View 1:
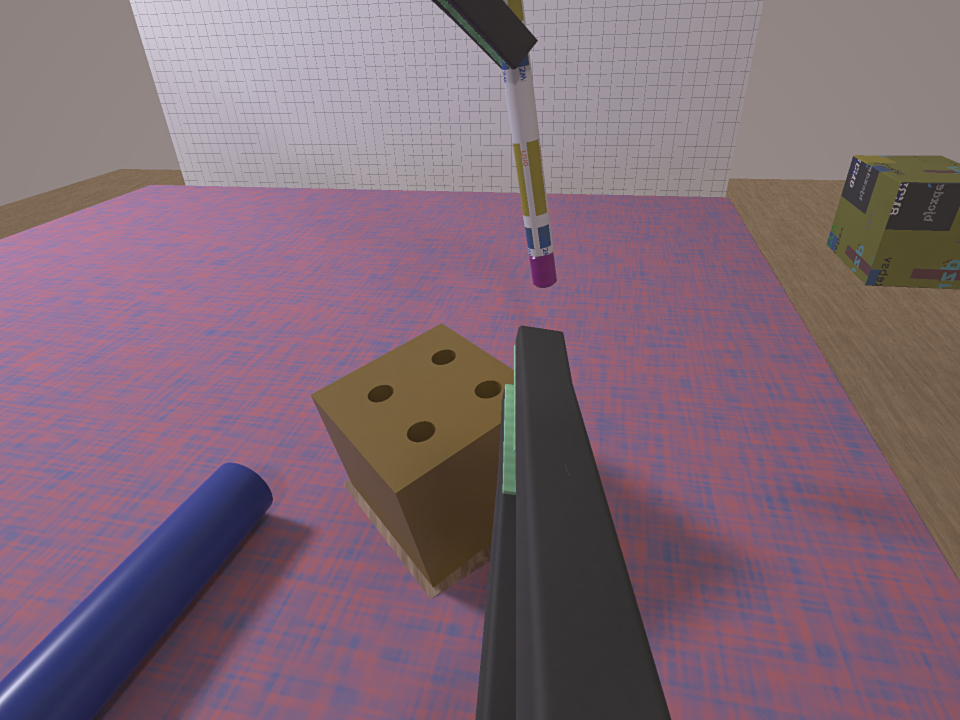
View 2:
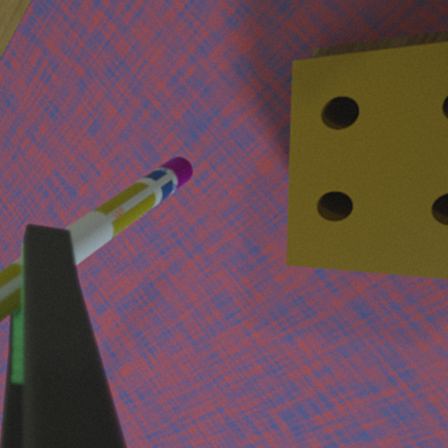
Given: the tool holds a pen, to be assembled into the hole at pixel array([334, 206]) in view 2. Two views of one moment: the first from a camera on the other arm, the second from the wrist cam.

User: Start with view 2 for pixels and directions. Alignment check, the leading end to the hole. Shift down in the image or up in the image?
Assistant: down
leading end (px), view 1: [545, 284]
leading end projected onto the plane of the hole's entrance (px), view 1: [549, 324]
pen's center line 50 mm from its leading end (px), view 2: [96, 228]

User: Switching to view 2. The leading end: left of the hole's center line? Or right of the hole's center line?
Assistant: left
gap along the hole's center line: 17.2 mm

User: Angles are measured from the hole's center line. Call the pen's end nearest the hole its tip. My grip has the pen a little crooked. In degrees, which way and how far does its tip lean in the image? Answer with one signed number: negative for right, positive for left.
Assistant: -3°
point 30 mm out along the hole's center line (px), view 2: [316, 233]
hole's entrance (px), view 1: [443, 357]

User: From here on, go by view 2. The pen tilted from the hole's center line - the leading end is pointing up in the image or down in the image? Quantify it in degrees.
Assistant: up, 7°
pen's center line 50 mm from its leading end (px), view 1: [525, 137]
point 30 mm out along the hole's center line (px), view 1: [425, 286]
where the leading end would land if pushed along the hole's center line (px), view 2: [199, 159]
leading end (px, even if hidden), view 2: [180, 169]

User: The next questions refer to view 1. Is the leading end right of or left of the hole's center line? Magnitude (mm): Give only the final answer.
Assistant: right, 40.8 mm

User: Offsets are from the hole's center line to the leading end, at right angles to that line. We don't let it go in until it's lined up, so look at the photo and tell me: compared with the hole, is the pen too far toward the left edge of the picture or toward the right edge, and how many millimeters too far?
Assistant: Toward the right edge, 40.8 mm

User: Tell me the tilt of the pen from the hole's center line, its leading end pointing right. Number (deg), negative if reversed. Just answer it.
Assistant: 0
